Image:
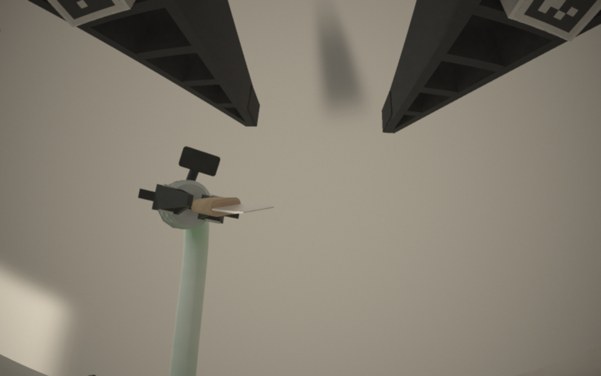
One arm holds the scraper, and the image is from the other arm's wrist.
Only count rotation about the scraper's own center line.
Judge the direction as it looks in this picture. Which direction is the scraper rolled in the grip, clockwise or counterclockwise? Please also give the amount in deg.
Counterclockwise, 20°
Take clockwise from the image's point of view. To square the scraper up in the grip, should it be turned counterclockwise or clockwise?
Clockwise
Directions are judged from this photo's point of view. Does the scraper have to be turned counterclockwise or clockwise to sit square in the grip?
Clockwise
